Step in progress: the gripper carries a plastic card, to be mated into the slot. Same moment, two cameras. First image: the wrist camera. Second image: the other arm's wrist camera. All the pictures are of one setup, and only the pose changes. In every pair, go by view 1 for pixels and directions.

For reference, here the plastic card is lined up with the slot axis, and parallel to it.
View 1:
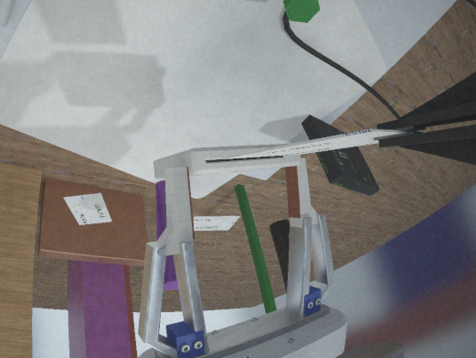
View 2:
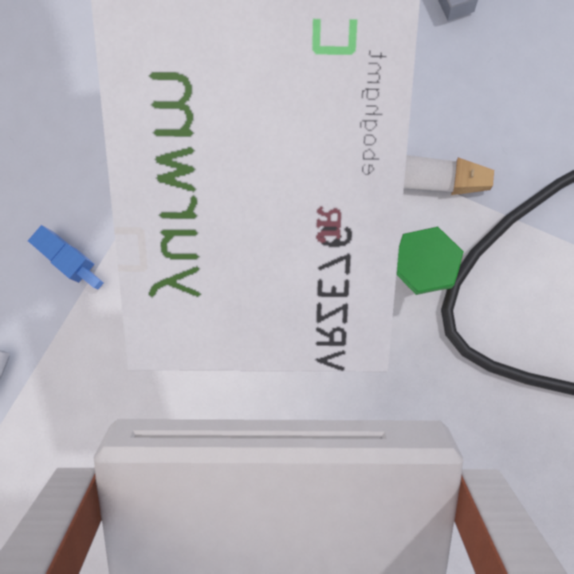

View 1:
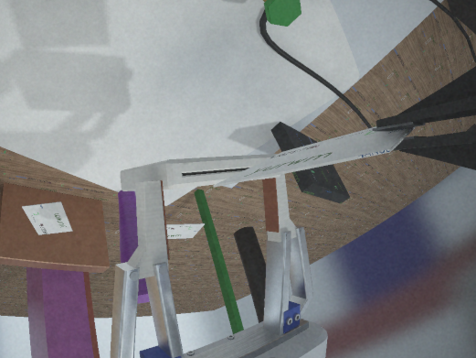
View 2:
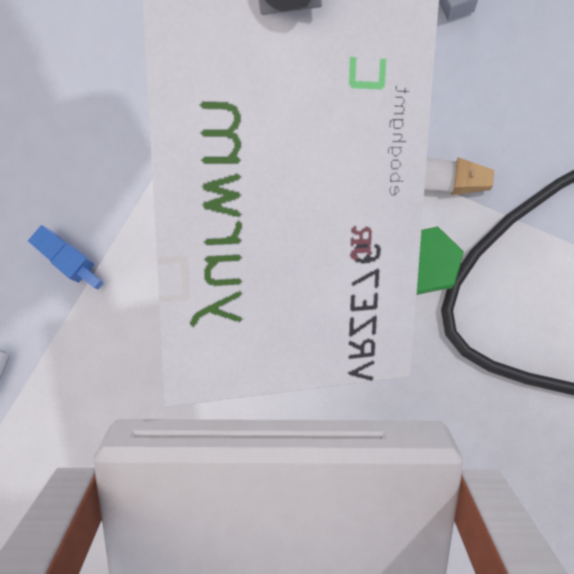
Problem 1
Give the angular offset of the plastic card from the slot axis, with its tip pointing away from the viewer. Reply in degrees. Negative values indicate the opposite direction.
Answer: 0
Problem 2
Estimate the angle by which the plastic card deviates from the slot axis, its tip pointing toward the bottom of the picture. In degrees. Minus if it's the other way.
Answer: 5
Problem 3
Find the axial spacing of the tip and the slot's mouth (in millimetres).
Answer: 11.1

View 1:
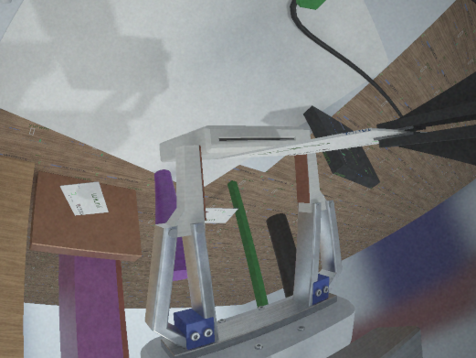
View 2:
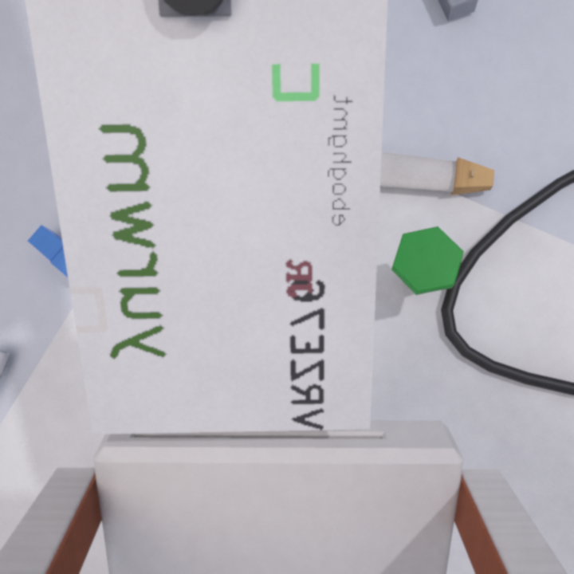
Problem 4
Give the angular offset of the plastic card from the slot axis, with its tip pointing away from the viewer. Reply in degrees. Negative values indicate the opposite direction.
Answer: 1
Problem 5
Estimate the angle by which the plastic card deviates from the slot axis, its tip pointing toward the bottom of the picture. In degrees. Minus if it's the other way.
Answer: 1
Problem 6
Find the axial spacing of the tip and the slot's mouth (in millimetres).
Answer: 8.2
